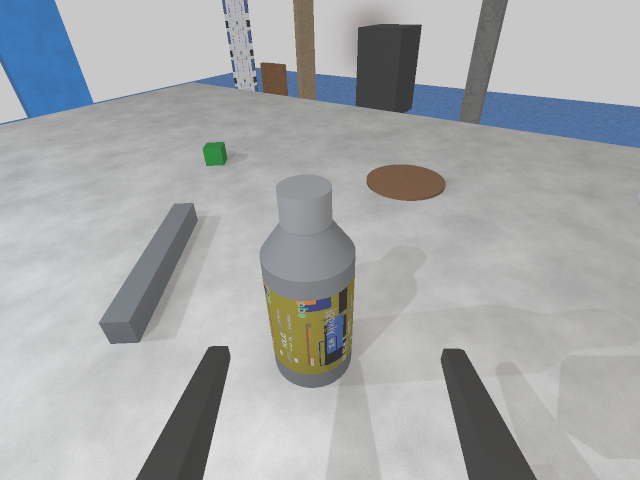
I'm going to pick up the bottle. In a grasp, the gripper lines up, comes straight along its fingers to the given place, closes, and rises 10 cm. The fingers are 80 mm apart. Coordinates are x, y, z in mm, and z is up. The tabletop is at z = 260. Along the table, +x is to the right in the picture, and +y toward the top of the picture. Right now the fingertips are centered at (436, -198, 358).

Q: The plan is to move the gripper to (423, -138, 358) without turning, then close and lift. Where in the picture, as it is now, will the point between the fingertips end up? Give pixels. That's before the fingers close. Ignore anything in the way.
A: (304, 255)

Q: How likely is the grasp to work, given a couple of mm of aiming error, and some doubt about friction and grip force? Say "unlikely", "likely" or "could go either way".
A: unlikely
